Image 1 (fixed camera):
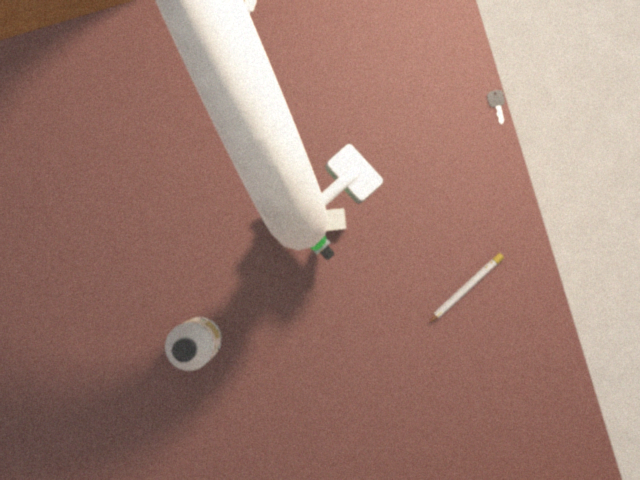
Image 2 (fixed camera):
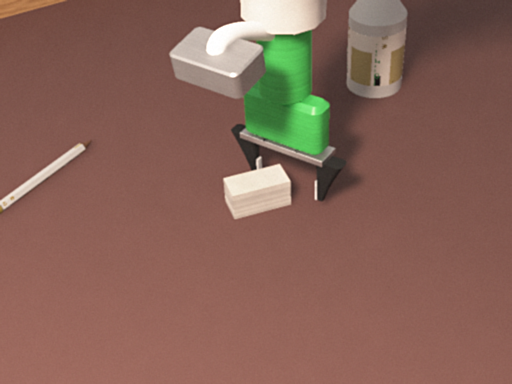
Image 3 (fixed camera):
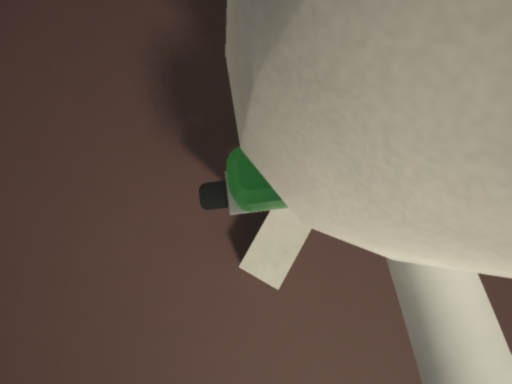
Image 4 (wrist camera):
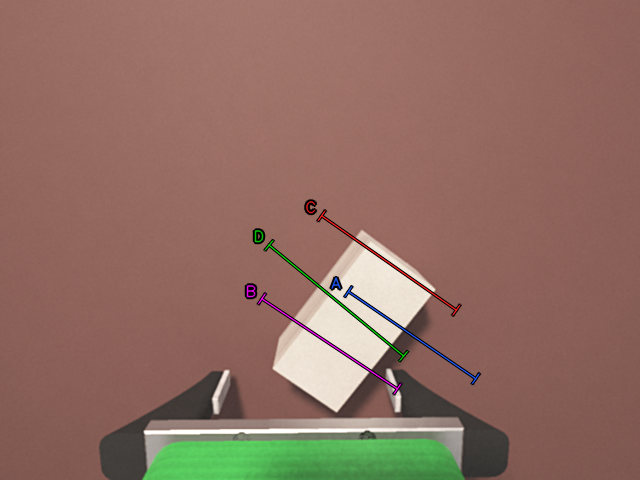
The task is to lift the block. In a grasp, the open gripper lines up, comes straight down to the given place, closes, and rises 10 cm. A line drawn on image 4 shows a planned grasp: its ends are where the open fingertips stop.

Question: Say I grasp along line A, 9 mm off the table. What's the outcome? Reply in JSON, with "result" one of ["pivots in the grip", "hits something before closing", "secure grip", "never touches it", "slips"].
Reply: {"result": "hits something before closing"}

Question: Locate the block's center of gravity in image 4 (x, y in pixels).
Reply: [349, 316]
